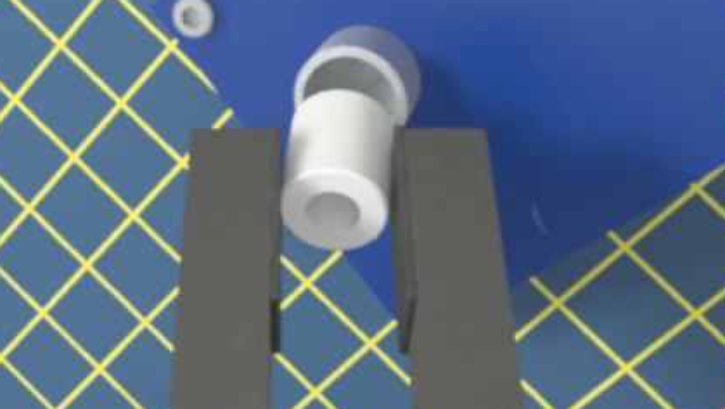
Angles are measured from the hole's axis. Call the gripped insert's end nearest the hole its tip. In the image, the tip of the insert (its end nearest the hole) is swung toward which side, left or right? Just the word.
left
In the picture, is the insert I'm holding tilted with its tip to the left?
Yes
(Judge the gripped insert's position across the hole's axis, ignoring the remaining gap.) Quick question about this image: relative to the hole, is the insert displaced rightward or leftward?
It's displaced rightward.
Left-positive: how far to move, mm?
2 mm
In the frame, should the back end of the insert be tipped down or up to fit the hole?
up
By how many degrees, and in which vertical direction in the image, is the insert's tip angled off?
18° up
